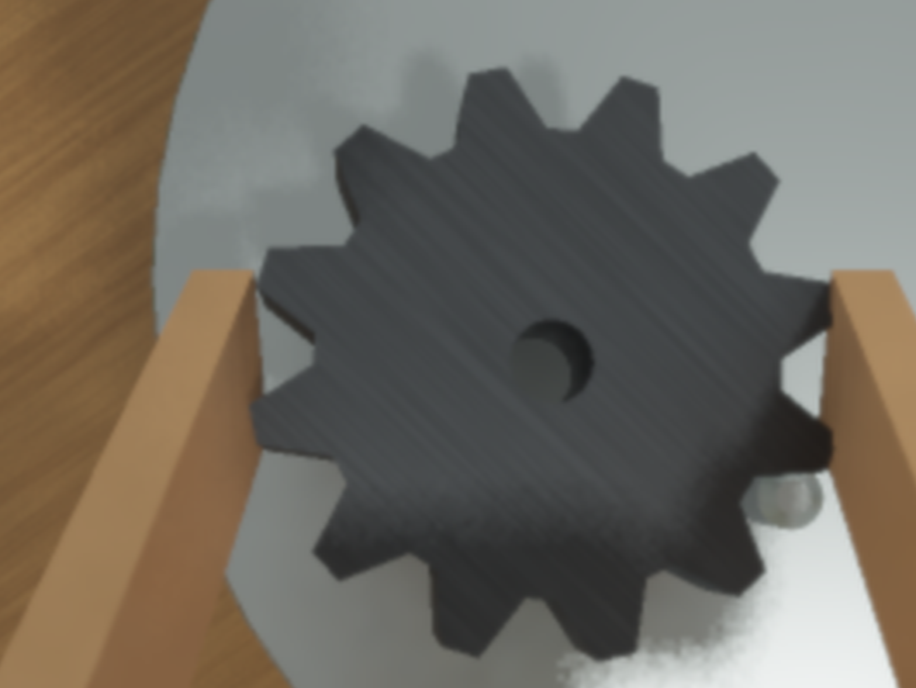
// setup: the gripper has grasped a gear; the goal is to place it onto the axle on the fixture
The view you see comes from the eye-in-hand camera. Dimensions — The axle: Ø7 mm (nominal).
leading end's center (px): (532, 376)
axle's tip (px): (793, 497)
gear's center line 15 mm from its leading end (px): (550, 362)
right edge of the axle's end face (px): (811, 497)
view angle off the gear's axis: 7.7°
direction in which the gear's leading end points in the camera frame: [-0.11, 0.07, 0.99]
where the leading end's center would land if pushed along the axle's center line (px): (533, 383)
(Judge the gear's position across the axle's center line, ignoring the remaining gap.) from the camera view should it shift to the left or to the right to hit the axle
to the right
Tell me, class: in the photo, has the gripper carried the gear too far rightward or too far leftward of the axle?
It has carried it too far leftward.
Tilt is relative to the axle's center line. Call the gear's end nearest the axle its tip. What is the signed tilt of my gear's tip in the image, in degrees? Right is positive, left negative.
-6.4°
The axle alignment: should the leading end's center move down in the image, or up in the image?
down
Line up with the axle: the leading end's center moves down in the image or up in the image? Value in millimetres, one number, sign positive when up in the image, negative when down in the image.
-12
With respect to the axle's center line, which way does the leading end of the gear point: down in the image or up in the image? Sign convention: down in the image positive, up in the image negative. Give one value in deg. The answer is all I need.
1.1
